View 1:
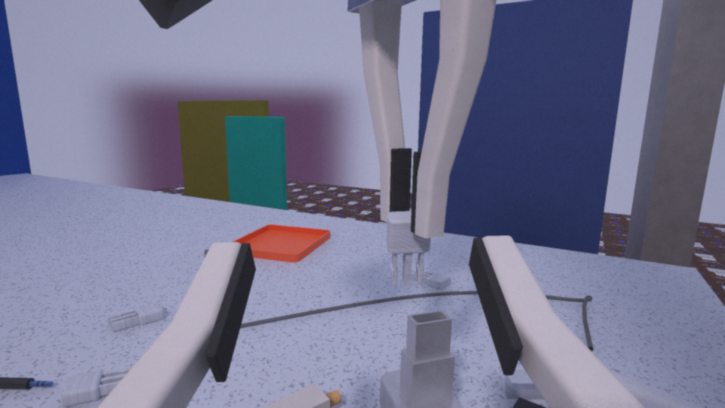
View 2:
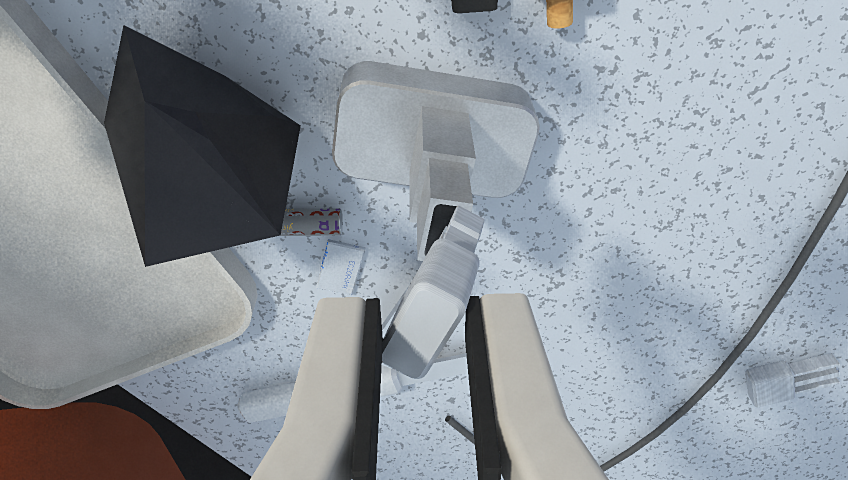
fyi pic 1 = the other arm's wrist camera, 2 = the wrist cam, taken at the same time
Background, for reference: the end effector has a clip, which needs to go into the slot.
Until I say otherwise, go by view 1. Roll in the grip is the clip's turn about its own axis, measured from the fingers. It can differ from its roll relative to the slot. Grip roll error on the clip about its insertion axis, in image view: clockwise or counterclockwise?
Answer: clockwise
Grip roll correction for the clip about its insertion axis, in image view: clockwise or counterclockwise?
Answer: counterclockwise
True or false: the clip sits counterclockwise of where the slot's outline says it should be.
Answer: False.
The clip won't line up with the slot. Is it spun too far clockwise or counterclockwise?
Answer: It's spun 14° too far clockwise.
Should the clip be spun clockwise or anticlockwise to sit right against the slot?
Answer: anticlockwise
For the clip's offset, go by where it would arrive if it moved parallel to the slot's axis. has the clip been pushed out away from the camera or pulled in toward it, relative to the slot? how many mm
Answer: pulled in toward the camera, 7.4 mm
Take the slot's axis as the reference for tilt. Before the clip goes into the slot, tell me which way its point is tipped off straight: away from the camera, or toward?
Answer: Away
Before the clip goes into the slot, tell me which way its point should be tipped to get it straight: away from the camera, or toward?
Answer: Toward
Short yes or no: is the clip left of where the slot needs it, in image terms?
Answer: Yes
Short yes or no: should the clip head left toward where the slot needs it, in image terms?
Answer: No
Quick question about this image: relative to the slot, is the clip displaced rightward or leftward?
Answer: It's displaced leftward.
